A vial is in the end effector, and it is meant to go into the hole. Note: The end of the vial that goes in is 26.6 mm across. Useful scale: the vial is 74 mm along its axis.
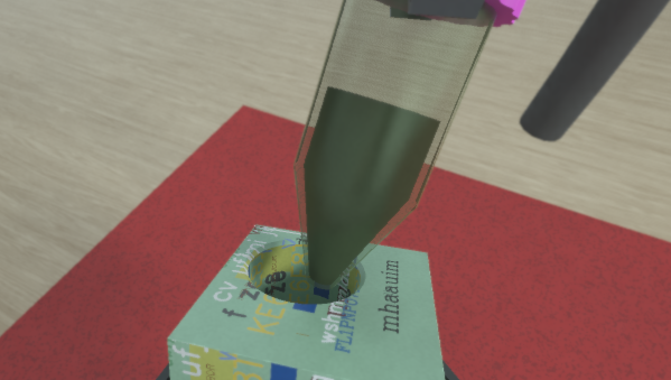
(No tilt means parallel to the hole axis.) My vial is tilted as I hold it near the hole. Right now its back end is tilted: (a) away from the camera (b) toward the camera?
a

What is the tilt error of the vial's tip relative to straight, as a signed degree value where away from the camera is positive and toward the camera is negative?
-4°

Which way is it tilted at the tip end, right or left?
left

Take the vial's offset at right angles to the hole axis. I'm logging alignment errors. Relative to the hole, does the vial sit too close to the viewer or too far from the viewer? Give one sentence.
It sits too close to the viewer.

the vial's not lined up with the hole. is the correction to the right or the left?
to the left
